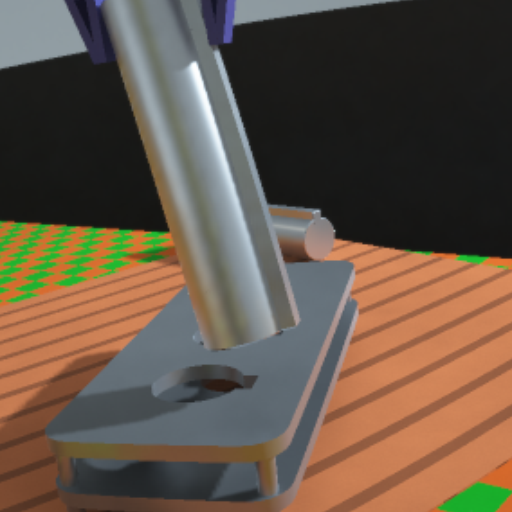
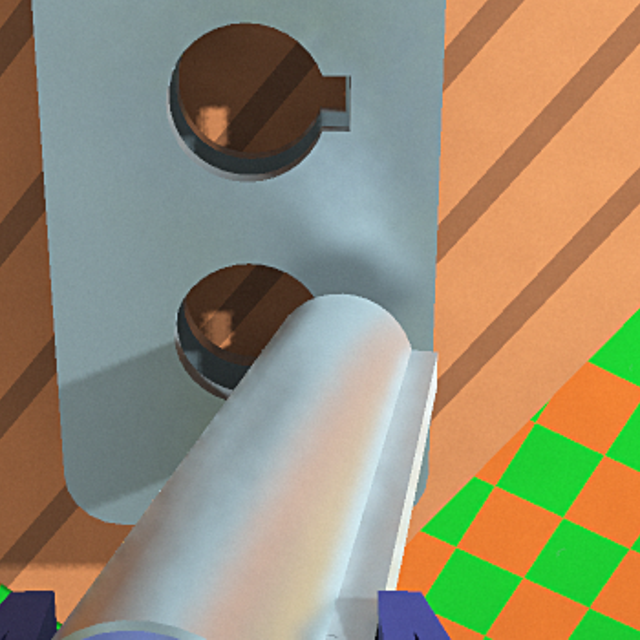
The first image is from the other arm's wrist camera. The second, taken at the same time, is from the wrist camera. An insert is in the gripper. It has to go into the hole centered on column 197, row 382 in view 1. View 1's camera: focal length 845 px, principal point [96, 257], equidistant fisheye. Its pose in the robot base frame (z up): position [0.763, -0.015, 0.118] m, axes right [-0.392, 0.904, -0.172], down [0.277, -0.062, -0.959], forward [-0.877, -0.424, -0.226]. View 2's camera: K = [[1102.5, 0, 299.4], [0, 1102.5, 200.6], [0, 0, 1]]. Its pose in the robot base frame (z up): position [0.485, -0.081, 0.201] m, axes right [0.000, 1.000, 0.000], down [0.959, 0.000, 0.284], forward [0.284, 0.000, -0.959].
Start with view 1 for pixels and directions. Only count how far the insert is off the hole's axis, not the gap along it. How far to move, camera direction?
4.0 mm away from the camera.
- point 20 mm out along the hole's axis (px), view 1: [187, 314]
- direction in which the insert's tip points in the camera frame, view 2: [0.19, -0.17, 0.97]
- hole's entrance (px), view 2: [249, 335]
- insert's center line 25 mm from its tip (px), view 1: [219, 247]
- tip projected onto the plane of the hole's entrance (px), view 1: [251, 380]
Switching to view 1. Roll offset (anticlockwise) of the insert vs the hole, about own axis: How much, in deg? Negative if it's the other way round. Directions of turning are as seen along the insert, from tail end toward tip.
0
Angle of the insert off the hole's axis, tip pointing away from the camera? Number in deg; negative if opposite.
-10
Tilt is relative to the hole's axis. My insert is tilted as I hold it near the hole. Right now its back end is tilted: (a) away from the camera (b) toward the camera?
a
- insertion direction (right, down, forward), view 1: [0.17, 0.96, 0.23]
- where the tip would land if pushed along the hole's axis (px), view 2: [339, 330]
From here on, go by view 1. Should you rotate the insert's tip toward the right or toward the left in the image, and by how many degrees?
Toward the left, 8°
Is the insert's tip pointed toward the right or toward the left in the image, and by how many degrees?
Toward the right, 8°
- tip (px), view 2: [342, 362]
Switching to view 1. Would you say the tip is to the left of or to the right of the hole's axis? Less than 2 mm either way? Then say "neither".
right
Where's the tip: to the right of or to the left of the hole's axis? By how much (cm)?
right, 1.48 cm
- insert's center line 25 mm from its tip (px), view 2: [315, 419]
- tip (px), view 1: [245, 337]
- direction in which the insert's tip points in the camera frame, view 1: [0.29, 0.96, 0.04]
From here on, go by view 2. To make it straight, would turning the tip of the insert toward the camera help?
Yes
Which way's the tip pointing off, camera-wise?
Away from the camera.
